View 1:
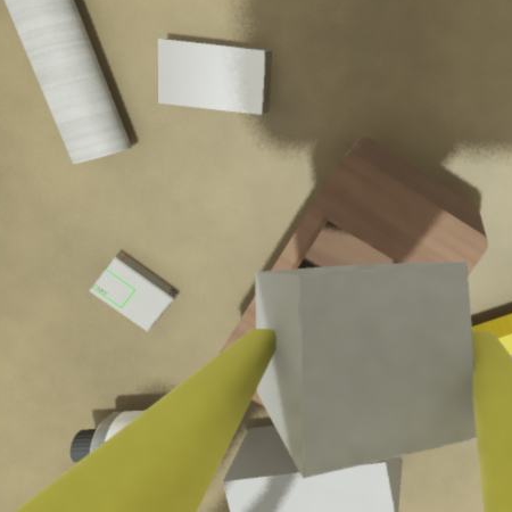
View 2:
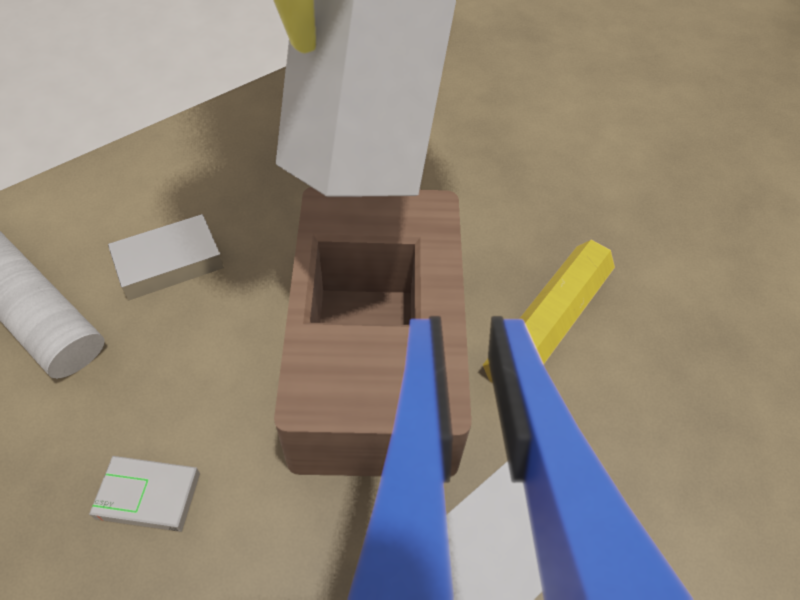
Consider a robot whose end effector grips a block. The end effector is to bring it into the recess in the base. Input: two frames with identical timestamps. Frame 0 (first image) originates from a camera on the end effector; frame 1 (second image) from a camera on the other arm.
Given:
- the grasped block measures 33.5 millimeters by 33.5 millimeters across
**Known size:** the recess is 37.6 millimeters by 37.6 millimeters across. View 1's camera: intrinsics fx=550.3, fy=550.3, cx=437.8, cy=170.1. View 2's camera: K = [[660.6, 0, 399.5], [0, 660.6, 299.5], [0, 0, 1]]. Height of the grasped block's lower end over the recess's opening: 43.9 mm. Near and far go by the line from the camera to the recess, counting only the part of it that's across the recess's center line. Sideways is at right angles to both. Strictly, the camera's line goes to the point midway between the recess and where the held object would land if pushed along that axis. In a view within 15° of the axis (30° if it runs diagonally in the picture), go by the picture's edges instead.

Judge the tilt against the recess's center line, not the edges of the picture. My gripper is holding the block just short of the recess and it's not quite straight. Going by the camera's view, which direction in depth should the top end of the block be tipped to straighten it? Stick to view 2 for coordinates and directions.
Toward the camera

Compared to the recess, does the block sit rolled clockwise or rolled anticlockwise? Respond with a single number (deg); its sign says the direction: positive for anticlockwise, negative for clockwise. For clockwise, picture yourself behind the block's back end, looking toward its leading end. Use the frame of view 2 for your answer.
32

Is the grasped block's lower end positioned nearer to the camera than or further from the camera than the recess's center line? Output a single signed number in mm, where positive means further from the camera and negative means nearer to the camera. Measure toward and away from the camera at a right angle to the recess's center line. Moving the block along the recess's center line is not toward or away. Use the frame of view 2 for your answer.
6.6

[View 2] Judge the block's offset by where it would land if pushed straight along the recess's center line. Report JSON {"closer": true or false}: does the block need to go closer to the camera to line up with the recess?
{"closer": true}

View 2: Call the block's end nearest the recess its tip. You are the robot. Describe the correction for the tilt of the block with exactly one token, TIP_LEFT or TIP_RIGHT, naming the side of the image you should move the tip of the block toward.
TIP_RIGHT
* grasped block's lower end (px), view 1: [314, 324]
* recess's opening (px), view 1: [344, 287]
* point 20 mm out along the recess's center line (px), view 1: [335, 312]
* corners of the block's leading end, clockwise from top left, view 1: [255, 271], [366, 263], [371, 374], [257, 392]
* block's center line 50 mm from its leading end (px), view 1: [362, 346]
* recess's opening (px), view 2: [364, 278]
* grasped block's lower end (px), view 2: [346, 180]
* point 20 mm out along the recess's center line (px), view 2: [364, 243]
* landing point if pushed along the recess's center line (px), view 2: [350, 264]
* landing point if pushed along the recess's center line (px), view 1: [340, 267]

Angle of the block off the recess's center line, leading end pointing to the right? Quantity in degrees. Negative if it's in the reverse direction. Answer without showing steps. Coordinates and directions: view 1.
-14

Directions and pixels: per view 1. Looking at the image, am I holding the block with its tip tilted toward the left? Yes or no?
Yes

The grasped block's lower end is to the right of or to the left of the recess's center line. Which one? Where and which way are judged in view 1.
left
